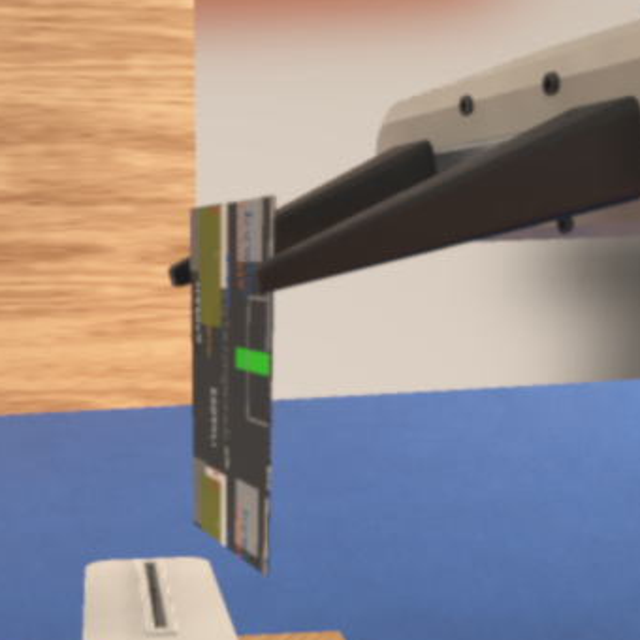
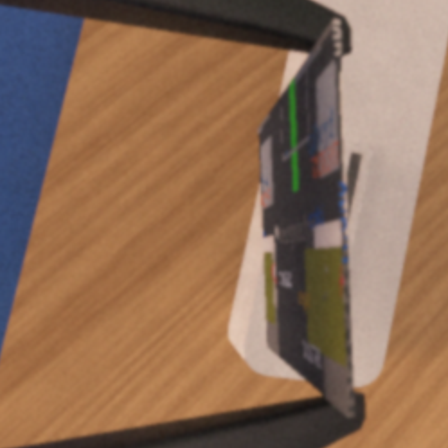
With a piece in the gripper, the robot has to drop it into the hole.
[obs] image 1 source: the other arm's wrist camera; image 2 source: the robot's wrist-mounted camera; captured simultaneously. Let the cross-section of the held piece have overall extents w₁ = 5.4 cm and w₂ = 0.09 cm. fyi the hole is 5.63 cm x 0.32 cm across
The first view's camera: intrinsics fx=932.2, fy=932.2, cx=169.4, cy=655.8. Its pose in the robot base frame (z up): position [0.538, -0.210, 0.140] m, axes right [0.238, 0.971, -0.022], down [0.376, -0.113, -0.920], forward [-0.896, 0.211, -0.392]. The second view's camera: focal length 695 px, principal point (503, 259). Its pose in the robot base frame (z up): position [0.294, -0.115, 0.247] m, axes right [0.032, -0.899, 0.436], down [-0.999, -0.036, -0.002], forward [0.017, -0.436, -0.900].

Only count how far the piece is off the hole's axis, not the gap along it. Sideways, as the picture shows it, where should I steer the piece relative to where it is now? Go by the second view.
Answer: Further right
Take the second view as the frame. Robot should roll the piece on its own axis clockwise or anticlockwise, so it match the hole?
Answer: clockwise
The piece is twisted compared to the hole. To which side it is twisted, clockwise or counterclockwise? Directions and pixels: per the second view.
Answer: Counterclockwise
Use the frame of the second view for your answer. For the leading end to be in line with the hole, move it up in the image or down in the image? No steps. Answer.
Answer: down
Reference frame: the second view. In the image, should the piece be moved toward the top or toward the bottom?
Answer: Bottom
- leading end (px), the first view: (227, 548)
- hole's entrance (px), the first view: (154, 590)
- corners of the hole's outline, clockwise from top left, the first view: (144, 561), (154, 560), (167, 626), (155, 627)
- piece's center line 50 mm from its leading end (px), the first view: (228, 358)
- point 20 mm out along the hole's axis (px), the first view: (152, 520)
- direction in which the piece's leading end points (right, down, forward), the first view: [0.02, 0.92, 0.39]
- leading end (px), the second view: (264, 237)
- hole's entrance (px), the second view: (336, 251)
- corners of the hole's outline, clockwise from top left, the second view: (351, 151), (363, 154), (321, 354), (309, 352)
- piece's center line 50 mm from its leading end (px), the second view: (299, 229)
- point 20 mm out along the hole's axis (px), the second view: (354, 251)
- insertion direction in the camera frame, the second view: [-0.44, 0.00, 0.90]
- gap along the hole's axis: 11 mm
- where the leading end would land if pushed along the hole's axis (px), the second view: (259, 238)
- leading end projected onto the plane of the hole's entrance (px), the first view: (227, 586)
